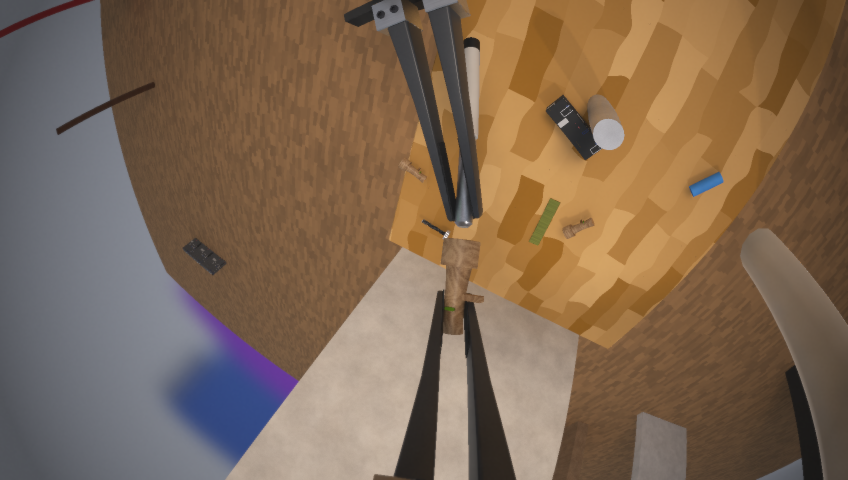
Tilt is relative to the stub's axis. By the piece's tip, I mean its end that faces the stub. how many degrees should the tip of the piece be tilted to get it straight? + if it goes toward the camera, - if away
-6°
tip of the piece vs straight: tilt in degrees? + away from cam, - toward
-6°
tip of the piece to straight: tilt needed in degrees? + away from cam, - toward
+6°
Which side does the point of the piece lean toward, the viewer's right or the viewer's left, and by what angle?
The viewer's right, 3°
